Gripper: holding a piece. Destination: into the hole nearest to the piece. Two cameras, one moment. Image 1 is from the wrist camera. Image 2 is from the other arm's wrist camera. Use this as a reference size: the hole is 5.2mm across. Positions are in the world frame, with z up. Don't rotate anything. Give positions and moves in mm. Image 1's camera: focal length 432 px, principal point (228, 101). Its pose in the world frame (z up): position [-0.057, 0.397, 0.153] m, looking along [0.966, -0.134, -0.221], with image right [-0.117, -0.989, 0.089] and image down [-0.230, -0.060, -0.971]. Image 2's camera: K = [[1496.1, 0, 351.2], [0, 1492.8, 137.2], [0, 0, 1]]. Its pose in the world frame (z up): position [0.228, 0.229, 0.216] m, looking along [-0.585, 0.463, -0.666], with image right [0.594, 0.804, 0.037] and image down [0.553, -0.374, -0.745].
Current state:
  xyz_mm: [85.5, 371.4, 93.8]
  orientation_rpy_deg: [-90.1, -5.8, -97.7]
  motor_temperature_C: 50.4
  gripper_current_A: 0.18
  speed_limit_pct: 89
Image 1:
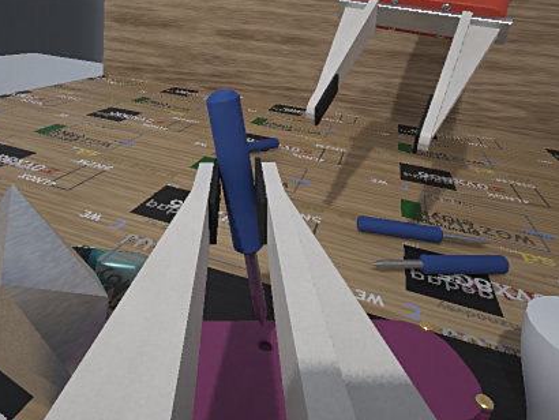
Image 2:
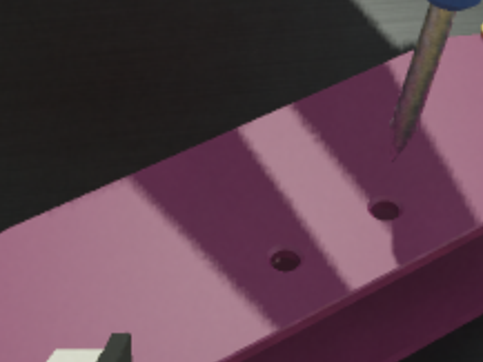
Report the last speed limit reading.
89%
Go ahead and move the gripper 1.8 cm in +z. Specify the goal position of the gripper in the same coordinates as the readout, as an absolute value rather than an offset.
[85.5, 371.4, 111.8]
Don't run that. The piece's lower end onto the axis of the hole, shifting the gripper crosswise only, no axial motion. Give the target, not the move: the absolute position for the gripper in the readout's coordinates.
[87.2, 369.3, 93.8]
